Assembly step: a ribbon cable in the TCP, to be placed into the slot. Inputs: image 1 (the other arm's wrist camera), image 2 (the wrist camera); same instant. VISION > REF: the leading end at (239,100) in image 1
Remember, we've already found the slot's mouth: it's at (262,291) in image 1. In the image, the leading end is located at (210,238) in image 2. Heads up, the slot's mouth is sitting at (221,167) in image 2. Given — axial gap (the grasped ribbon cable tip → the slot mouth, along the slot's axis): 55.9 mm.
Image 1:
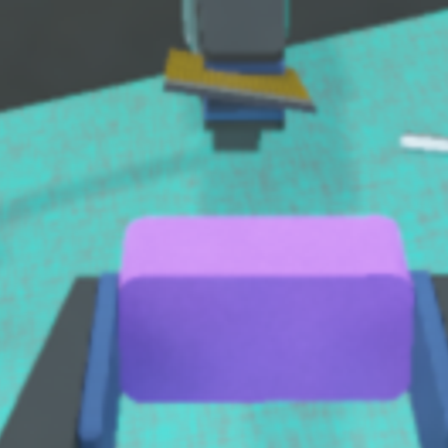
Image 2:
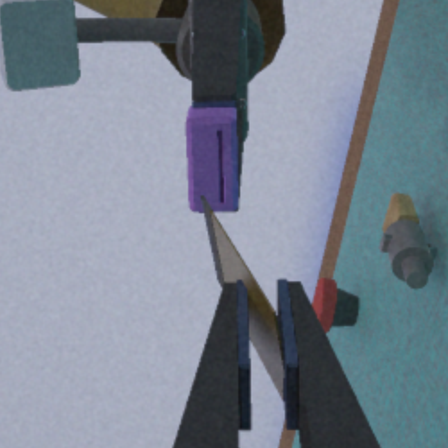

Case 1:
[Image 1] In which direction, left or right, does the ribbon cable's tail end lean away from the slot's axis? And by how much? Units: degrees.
left, 1.2°
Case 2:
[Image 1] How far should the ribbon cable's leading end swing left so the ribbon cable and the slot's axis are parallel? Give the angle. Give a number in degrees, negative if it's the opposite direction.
1.2
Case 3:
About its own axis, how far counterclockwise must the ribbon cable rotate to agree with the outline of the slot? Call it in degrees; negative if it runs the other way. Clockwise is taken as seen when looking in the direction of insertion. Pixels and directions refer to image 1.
-8.8
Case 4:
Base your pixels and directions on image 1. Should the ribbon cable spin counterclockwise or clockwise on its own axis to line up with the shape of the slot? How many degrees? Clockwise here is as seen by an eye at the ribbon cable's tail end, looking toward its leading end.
clockwise, 8.8°
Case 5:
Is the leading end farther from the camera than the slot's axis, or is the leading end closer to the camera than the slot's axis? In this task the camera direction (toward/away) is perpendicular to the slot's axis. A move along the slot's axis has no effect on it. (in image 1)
closer
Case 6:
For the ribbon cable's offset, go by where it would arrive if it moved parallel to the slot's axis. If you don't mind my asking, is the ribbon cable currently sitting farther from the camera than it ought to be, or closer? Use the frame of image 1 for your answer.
closer
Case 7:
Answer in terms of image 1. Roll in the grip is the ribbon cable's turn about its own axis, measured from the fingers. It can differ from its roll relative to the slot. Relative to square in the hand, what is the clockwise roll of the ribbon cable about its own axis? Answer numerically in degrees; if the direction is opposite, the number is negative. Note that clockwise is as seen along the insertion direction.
-8.9
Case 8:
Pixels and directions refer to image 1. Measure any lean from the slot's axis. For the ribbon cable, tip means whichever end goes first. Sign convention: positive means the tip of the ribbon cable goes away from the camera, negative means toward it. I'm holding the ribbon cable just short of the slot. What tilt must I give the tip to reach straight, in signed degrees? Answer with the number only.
14.9
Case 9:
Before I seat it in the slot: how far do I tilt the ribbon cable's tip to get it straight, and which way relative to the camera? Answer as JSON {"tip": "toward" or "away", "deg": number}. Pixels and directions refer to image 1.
{"tip": "away", "deg": 14.9}
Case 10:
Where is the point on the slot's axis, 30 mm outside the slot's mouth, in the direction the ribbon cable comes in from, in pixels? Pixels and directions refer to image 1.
(256,184)
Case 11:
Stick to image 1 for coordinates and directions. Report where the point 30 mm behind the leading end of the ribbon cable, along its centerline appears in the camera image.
(235,77)
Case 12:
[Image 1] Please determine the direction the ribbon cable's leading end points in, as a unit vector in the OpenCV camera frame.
[0.03, 0.08, -1.00]
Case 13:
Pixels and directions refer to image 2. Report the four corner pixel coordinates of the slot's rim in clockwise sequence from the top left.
(218,130), (222,130), (224,203), (220,203)
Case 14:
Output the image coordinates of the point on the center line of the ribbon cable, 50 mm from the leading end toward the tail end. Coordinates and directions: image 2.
(269,341)
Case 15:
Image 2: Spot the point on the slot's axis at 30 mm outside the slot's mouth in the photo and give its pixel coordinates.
(220,204)
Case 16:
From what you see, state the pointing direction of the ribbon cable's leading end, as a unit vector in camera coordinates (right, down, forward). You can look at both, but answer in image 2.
[-0.26, -0.30, 0.92]
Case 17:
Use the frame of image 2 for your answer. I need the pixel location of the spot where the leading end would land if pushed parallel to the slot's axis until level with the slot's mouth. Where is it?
(214,161)
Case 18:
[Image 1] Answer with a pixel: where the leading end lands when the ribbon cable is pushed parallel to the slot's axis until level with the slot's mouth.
(246,275)
